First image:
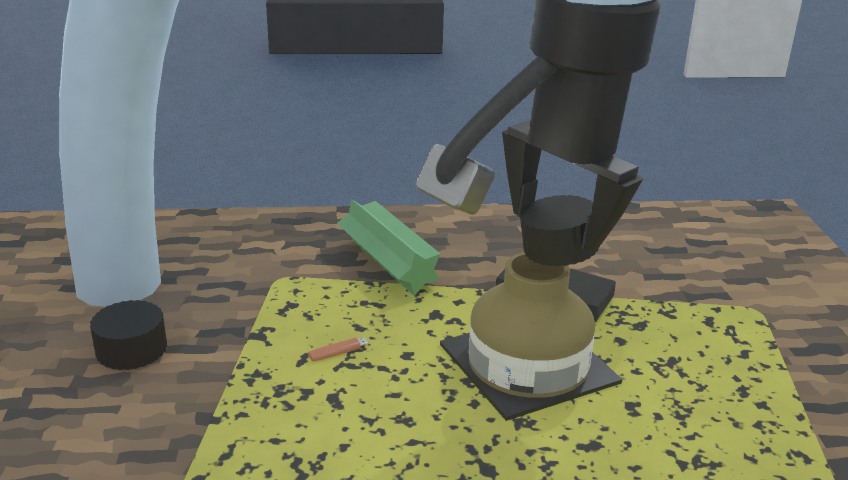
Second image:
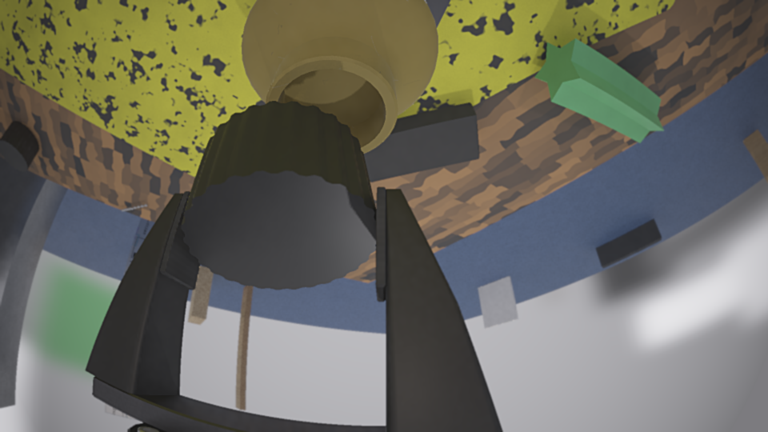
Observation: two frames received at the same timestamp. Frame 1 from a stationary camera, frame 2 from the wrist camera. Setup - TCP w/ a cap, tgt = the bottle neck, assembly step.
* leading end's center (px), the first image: (561, 247)
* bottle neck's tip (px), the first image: (537, 266)
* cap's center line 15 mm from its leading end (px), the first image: (559, 228)
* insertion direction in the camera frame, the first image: [-0.02, 0.87, 0.48]
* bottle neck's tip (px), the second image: (330, 116)
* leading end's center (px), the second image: (283, 173)
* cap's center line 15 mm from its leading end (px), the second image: (281, 209)
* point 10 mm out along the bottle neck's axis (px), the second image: (328, 135)
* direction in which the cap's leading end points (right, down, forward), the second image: [-0.19, -0.77, 0.60]
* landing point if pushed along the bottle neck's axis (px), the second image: (292, 131)
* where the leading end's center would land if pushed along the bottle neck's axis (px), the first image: (559, 271)
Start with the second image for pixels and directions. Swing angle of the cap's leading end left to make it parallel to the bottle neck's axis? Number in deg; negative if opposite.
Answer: -6
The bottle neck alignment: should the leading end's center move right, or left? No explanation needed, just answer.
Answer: right
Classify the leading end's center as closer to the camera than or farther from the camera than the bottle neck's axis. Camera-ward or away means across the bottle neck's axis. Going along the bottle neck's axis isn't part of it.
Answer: farther
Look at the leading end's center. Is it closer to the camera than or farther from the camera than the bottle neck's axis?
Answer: farther
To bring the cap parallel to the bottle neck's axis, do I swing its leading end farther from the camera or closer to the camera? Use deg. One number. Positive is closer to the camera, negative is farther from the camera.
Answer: 8
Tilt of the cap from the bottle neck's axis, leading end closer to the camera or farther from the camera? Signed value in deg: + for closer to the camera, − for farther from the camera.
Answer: -8
